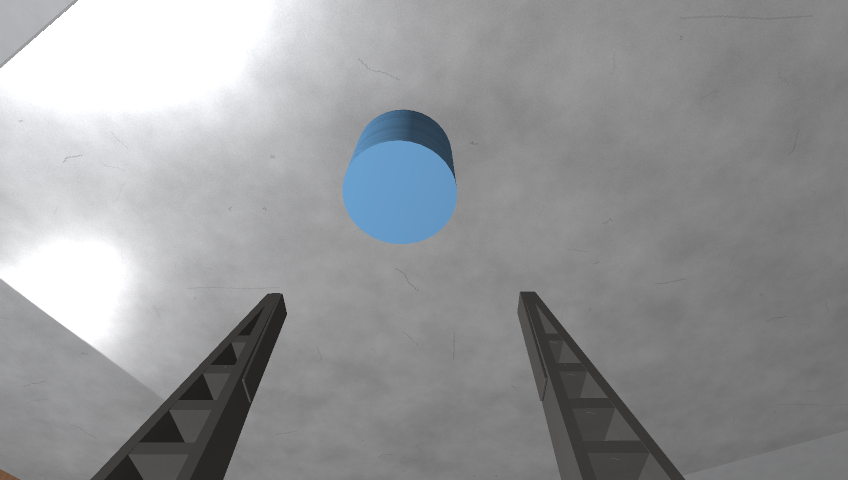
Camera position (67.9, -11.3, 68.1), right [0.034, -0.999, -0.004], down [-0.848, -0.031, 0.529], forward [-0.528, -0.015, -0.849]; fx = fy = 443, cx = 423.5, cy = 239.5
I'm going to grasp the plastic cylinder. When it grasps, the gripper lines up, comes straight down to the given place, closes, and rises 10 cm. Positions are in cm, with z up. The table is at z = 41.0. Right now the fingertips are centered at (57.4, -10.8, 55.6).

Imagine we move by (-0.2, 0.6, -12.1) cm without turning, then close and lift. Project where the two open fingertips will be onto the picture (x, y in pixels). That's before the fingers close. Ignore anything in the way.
(329, 174) and (471, 172)

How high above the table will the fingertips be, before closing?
2.4 cm

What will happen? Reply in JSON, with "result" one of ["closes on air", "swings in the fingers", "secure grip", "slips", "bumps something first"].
{"result": "secure grip"}
